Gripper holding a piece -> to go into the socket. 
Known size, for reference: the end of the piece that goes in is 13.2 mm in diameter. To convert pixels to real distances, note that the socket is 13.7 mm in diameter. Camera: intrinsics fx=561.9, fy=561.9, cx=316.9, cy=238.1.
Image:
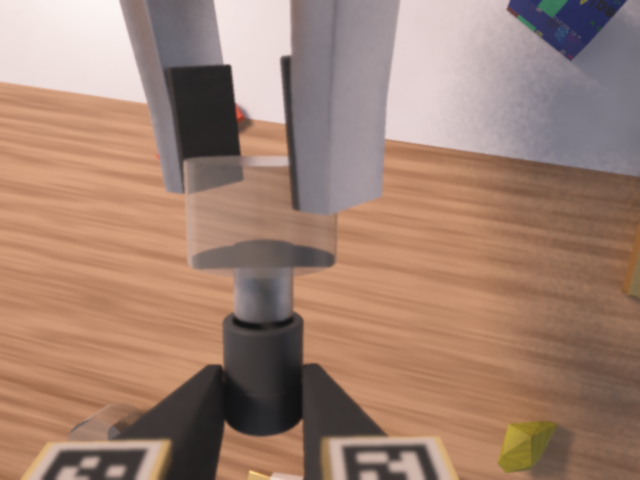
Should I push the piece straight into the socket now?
Yes. It's lined up and straight, so slide it straight in.
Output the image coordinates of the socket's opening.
(263, 318)
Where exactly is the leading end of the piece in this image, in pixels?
(263, 313)
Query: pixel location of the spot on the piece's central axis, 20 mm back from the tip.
(263, 225)
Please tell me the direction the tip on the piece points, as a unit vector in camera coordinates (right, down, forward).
[-0.01, 0.98, 0.20]
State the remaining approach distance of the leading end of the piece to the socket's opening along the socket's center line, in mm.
1.3 mm
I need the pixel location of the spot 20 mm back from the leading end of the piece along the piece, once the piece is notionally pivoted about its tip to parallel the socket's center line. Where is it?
(263, 225)
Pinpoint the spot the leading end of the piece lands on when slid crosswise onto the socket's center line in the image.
(263, 313)
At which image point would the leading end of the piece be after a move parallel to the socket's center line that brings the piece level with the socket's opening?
(263, 318)
